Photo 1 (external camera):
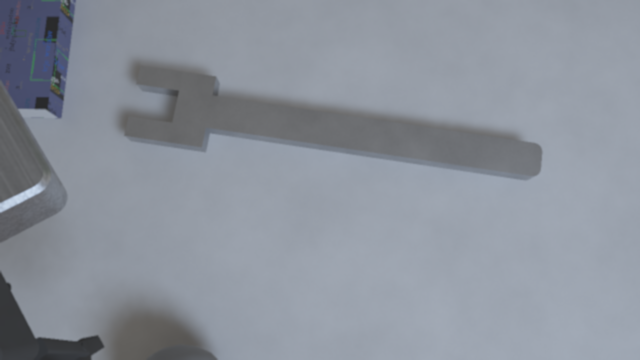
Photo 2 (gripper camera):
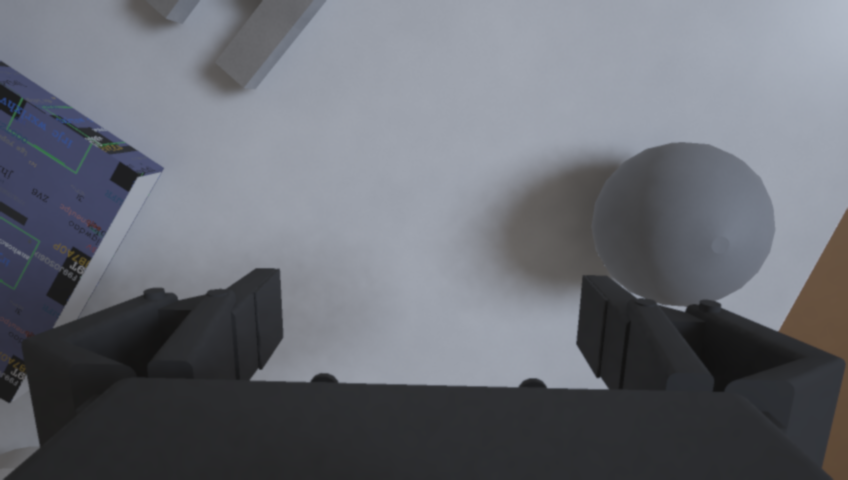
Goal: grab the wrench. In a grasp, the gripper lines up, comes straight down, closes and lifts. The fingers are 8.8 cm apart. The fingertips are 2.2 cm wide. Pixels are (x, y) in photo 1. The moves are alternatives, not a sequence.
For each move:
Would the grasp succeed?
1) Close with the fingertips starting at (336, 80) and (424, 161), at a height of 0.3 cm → No
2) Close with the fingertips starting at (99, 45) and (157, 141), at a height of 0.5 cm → No
